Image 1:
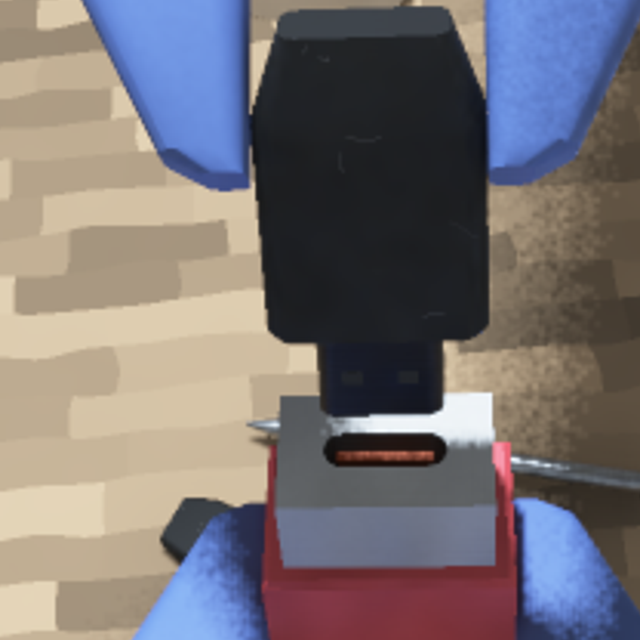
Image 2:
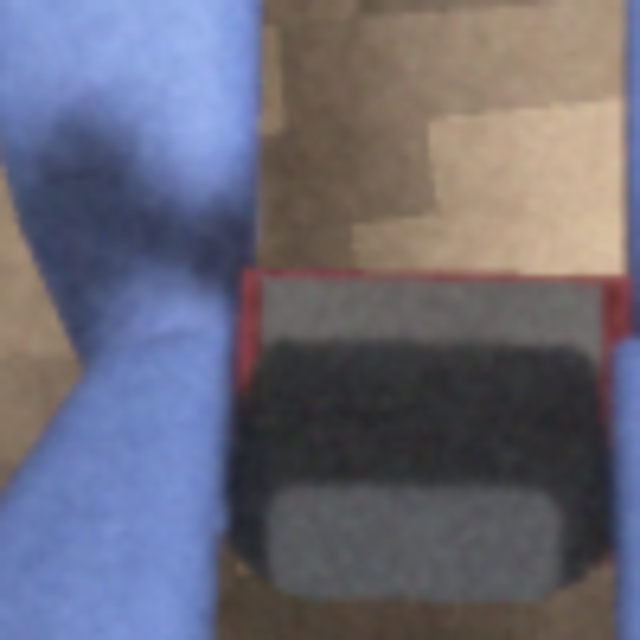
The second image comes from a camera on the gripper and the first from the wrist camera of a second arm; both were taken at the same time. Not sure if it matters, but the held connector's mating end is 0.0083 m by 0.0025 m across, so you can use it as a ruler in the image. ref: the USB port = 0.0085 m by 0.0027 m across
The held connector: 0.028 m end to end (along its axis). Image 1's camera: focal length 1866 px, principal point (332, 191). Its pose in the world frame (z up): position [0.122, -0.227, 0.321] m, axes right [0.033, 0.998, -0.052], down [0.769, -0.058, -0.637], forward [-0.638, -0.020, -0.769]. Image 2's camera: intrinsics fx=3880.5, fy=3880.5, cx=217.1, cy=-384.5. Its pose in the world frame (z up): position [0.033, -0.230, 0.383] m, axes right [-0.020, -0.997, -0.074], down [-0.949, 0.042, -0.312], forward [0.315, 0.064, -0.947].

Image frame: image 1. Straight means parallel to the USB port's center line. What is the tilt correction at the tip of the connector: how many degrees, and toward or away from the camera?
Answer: 18.6° away from the camera
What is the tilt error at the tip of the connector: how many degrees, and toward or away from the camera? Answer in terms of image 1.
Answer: 18.6° toward the camera
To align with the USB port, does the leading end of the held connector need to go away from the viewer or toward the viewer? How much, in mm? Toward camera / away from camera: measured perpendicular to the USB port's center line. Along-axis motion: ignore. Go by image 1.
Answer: away, 0.1 mm
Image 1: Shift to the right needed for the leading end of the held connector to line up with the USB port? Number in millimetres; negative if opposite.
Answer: 0.0
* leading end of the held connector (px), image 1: (382, 407)
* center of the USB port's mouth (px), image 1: (385, 449)
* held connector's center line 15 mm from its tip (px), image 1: (373, 213)
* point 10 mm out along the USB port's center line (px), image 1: (380, 364)
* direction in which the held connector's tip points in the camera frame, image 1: [0.05, 0.86, 0.51]
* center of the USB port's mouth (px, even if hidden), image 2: (430, 384)
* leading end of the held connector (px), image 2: (427, 369)
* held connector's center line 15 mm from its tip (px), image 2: (421, 454)
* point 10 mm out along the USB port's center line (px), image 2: (425, 358)
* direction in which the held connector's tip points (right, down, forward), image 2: [0.07, -0.02, 1.00]
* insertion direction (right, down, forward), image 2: [0.07, 0.30, 0.95]
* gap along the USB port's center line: 5.3 mm
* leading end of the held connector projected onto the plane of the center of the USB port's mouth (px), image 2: (430, 382)
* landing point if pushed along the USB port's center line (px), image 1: (385, 450)
